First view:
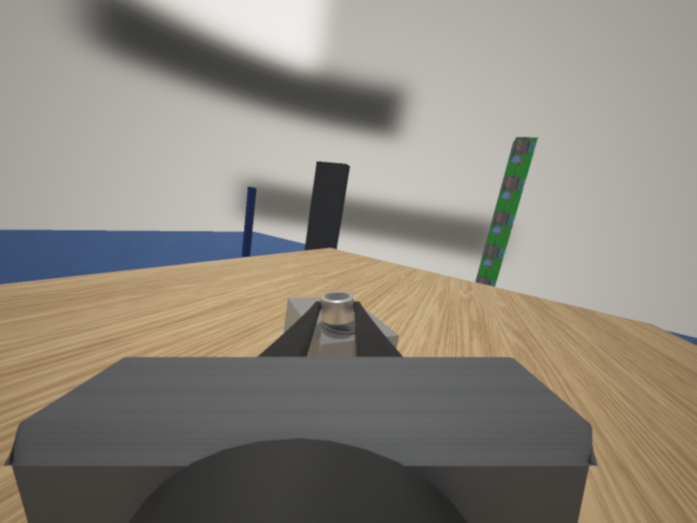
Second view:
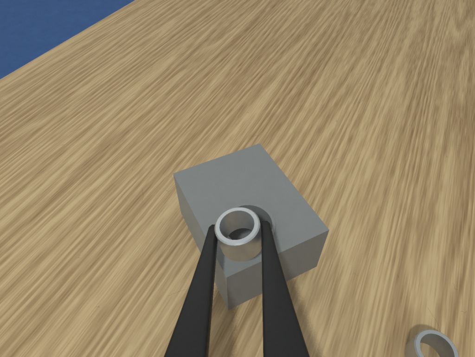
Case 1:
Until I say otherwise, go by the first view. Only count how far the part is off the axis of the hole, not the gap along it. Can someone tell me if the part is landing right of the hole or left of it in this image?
It's landing left of it.
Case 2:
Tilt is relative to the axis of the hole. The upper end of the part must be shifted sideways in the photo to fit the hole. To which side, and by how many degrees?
Right, 10°
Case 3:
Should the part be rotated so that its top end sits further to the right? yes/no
yes
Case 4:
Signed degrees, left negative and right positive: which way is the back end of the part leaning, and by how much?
-10°
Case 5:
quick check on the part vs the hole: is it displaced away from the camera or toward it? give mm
toward the camera, 20.7 mm
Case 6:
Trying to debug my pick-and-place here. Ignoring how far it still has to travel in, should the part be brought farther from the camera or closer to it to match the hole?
Farther
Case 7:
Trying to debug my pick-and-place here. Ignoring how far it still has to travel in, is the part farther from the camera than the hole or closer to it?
Closer
